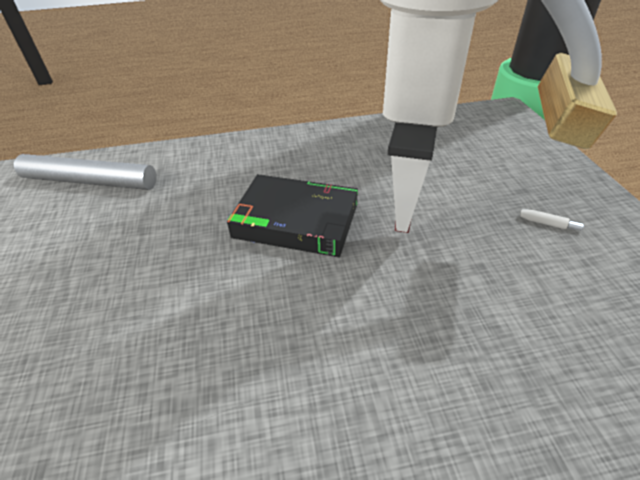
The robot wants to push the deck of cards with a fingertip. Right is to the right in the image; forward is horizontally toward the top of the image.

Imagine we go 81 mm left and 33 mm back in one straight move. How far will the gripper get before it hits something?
About 46 mm
